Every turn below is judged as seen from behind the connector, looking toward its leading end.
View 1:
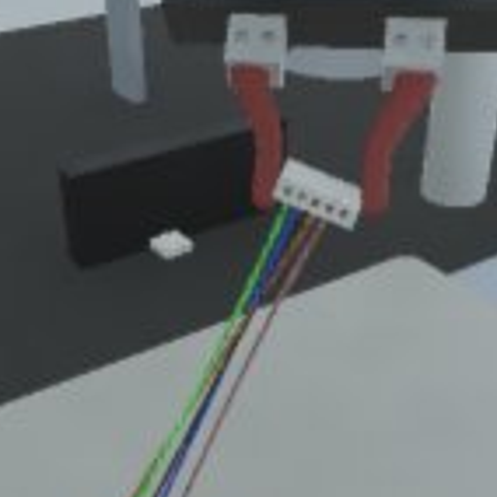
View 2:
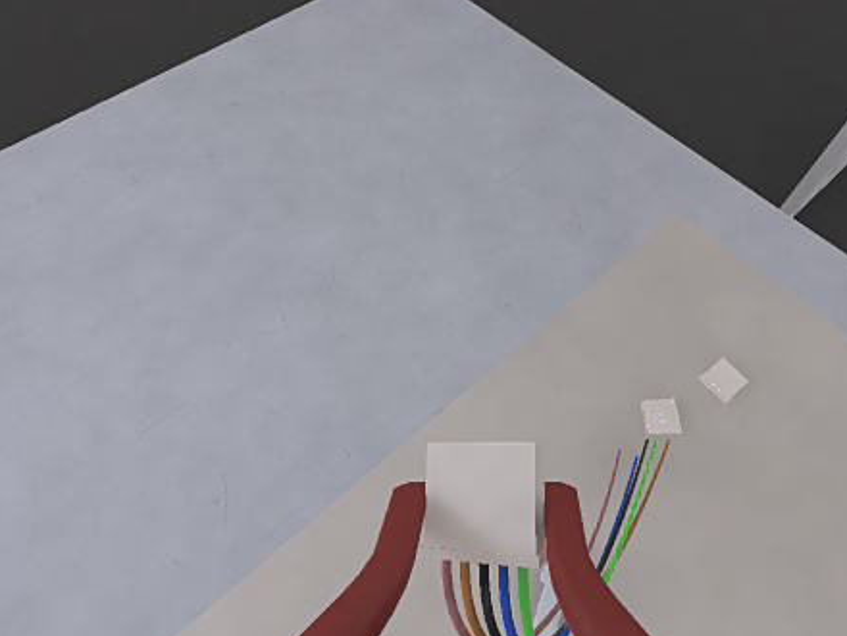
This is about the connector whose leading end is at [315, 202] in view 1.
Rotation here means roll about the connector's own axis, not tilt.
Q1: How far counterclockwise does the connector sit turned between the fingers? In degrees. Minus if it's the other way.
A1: 19

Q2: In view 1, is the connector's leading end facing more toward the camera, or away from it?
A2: toward

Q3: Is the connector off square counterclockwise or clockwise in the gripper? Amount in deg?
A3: counterclockwise, 19°
